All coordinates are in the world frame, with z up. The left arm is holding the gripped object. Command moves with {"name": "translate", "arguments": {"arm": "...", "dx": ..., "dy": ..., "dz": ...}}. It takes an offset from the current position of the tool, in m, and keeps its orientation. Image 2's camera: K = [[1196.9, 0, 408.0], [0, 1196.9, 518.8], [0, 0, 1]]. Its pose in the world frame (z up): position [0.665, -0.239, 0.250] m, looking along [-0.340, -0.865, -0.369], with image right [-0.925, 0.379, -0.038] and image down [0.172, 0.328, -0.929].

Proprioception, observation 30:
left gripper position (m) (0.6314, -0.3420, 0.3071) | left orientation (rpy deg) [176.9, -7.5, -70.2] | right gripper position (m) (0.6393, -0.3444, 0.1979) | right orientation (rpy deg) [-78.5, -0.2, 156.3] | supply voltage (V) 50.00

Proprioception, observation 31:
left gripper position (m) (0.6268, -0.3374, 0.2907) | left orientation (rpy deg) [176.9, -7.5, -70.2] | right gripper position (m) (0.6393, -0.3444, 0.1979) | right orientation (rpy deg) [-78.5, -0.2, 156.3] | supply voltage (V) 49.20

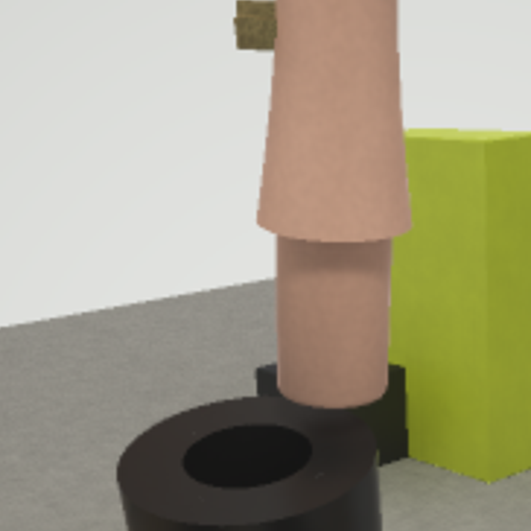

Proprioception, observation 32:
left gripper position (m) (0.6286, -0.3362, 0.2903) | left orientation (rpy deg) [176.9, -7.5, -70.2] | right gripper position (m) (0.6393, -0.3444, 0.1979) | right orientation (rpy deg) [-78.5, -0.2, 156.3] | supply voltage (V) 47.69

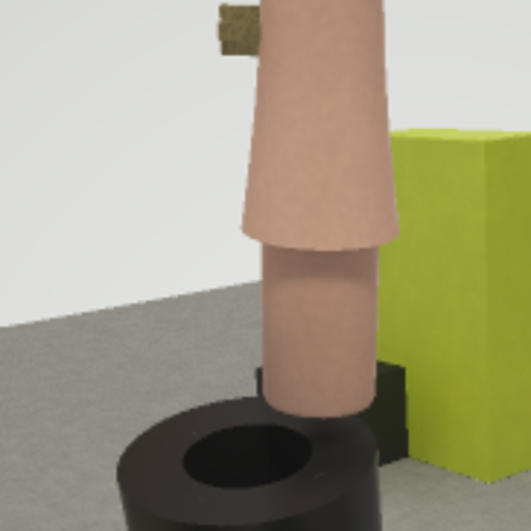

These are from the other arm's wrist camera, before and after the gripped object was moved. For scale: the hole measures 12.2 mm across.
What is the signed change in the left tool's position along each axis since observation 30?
(-0.0028, 0.0058, -0.0168)

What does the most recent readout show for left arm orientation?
[176.9, -7.5, -70.2]

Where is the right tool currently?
(0.6393, -0.3444, 0.1979)
